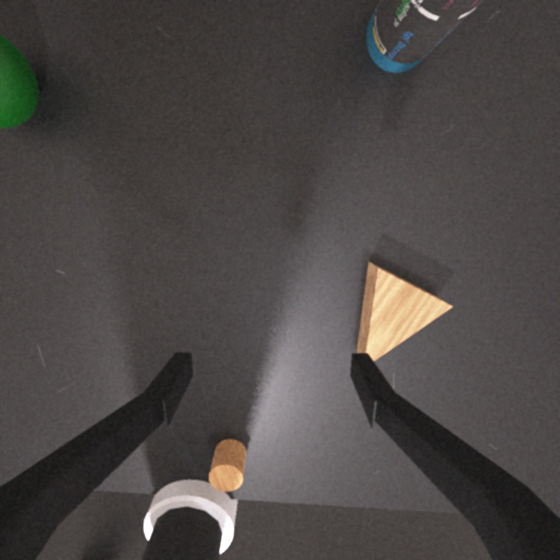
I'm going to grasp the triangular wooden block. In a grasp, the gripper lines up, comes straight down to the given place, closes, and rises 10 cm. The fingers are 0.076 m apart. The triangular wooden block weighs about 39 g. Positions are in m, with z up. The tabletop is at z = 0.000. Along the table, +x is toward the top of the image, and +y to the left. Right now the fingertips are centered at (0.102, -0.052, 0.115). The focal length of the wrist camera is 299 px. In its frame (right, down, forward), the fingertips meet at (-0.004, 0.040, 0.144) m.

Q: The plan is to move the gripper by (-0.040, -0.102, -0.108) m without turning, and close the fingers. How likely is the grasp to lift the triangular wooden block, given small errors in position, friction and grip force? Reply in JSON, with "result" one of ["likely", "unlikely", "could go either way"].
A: {"result": "could go either way"}
